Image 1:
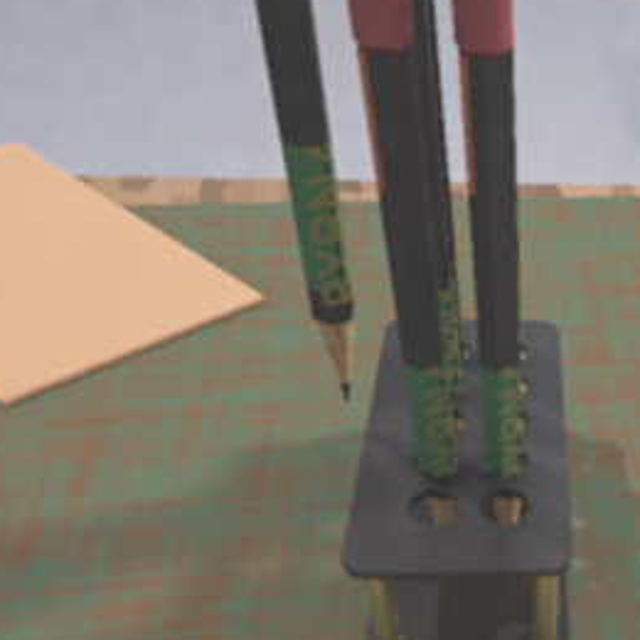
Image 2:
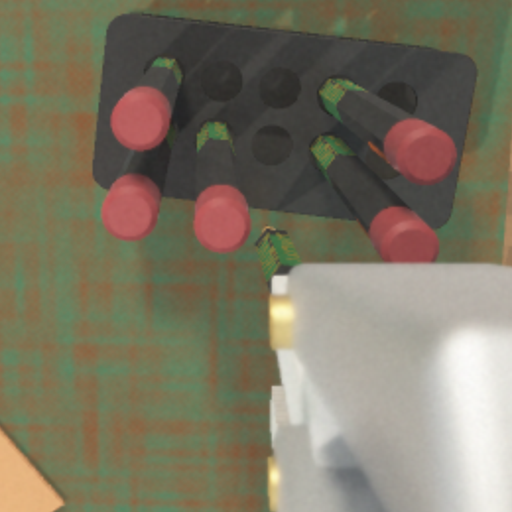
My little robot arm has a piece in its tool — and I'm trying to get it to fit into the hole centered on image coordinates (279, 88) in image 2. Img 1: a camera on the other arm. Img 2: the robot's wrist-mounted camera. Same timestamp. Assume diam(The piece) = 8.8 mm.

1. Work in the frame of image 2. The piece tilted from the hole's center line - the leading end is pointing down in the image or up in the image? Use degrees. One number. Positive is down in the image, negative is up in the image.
3

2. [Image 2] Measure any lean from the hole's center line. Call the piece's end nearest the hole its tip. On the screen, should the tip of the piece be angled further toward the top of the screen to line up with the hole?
Yes

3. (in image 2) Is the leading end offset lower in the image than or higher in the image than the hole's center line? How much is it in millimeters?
34 mm lower

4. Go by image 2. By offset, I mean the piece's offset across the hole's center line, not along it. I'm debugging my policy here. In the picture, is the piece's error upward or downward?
Downward
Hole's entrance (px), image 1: (505, 421)
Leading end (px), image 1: (347, 400)
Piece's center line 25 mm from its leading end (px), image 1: (330, 292)
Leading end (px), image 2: (266, 227)
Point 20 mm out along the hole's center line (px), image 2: (287, 97)
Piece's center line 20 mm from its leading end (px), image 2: (273, 245)
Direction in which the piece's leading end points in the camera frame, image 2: [0.04, -0.14, 0.99]
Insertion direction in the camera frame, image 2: [0.05, -0.19, 0.98]
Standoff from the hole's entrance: 6 mm
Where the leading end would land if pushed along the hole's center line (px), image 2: (264, 221)
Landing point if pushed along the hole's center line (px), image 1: (352, 423)

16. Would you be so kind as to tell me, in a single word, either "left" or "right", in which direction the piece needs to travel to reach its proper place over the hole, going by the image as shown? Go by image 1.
right

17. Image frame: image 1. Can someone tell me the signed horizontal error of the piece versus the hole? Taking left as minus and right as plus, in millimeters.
-34 mm

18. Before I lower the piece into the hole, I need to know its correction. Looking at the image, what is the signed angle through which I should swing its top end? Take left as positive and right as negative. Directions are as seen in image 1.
3°

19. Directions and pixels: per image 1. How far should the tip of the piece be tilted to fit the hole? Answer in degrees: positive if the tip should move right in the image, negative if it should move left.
+3°
